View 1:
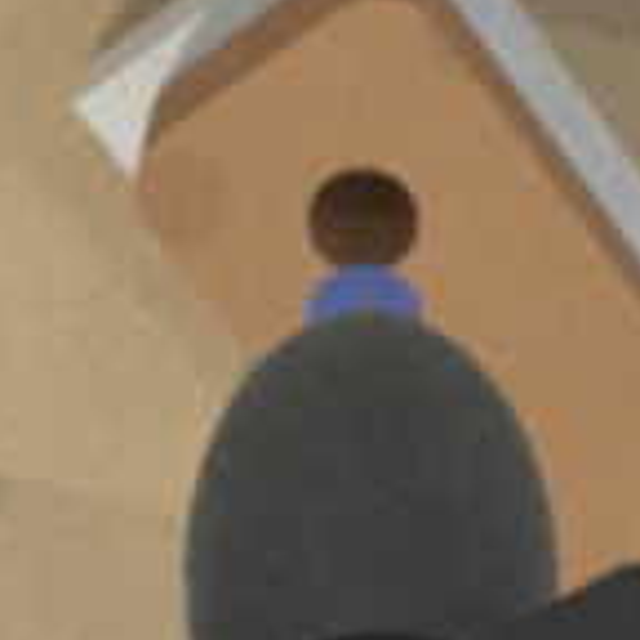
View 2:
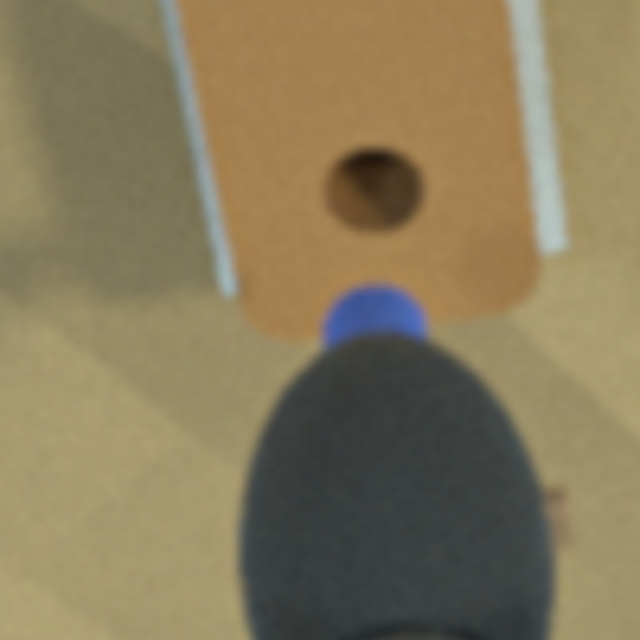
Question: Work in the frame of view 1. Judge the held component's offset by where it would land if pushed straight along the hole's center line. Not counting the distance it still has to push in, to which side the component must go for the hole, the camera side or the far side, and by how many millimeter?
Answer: To the far side, 0.9 mm.

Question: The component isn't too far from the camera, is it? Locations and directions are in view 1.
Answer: No, it isn't.

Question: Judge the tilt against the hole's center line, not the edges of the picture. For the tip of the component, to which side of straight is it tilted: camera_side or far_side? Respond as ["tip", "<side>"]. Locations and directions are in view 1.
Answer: ["tip", "camera_side"]

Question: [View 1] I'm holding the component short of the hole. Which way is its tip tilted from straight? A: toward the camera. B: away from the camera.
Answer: A

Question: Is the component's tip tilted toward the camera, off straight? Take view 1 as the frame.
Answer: Yes.
